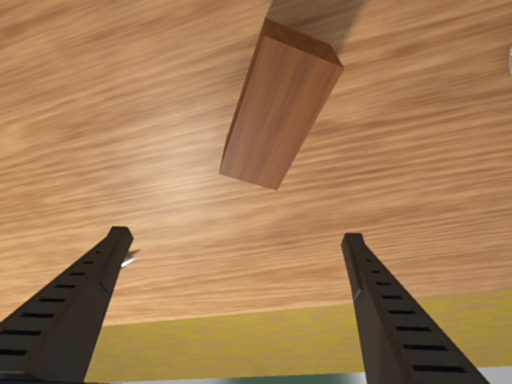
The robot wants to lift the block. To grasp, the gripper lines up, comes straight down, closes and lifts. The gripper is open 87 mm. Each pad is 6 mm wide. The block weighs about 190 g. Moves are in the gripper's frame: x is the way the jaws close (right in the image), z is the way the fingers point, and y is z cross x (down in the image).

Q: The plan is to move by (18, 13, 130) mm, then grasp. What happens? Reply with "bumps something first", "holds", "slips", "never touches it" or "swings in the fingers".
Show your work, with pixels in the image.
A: Open fingertips: (219, 114) and (329, 117)
Their height above the table: 34 mm
Way in: clear.
The fingers overlap it by 19 mm from their tips.
Width at the pads: 59 mm
Once gripped, the pads press on it about 20° from head-on.
Weight: about 190 g
Center of mass: (271, 112), 2 mm horizontally from the middle of where it's gripped
The pads can hold that.
Answer: holds
